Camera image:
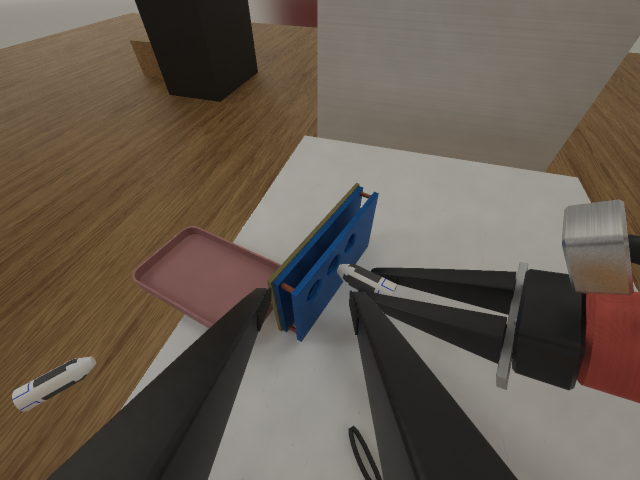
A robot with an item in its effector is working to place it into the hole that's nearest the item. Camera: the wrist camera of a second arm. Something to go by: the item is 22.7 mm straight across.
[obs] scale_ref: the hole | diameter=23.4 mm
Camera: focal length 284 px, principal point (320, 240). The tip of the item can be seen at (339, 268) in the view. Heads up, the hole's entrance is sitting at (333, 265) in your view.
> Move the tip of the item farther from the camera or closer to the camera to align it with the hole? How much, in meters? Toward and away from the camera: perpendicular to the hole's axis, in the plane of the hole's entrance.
Can't tell exactly from this view: somewhere between 0.0120 m closer and 0.0040 m farther. I'd look again from closer, or from another side.
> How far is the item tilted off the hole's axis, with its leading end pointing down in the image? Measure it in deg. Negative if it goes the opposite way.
0.1
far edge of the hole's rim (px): (336, 267)
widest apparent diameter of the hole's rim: 22 px
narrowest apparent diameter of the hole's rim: 6 px
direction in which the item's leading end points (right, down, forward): [-0.84, -0.40, 0.36]
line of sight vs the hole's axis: 73.9 deg
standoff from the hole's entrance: 0.0063 m
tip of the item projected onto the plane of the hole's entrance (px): (333, 265)
